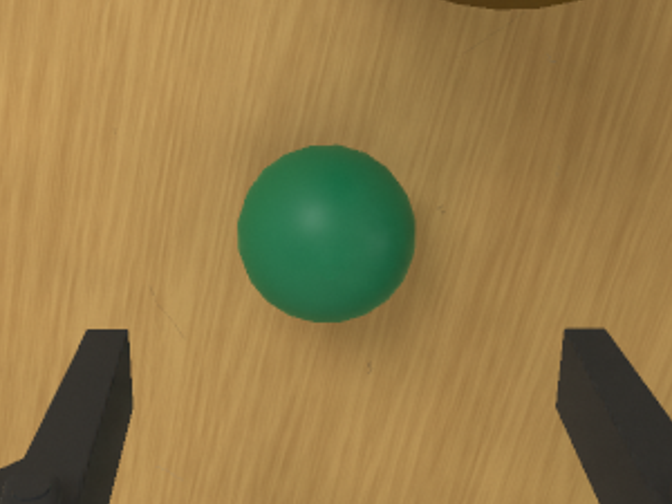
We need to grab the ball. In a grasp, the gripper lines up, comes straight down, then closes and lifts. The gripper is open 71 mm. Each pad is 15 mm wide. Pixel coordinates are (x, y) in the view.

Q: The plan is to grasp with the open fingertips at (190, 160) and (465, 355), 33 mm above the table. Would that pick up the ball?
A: No
